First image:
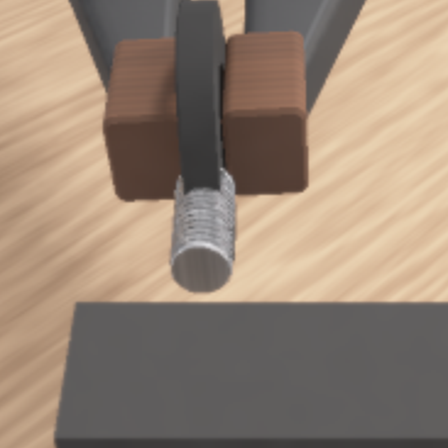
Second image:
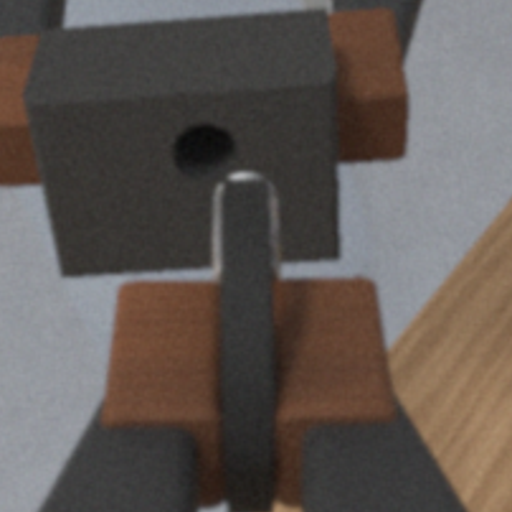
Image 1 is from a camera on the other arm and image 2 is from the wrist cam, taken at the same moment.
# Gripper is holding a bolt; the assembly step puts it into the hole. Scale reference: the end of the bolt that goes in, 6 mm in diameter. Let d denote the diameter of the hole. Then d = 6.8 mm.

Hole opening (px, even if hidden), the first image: (244, 362)
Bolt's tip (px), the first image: (200, 270)
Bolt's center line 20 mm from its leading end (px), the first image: (207, 147)
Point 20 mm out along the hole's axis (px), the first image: (246, 222)
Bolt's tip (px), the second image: (245, 198)
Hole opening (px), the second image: (205, 153)
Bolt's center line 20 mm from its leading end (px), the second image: (247, 333)
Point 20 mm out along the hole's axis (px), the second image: (201, 268)
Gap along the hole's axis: 11.0 mm
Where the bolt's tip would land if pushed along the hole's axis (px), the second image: (244, 139)
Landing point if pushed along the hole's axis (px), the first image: (196, 352)
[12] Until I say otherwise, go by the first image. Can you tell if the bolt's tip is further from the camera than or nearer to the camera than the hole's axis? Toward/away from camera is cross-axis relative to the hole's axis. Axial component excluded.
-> Nearer
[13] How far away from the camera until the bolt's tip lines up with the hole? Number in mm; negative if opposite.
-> 1.0
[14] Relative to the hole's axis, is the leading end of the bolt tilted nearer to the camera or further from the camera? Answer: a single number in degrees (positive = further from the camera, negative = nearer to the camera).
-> 0
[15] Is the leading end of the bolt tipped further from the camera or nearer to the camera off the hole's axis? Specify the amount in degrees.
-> 0°
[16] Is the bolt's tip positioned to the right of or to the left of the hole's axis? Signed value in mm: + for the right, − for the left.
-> -4.2
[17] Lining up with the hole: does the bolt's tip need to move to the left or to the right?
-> Right
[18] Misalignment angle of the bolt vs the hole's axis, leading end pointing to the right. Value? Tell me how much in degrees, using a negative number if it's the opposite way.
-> 0
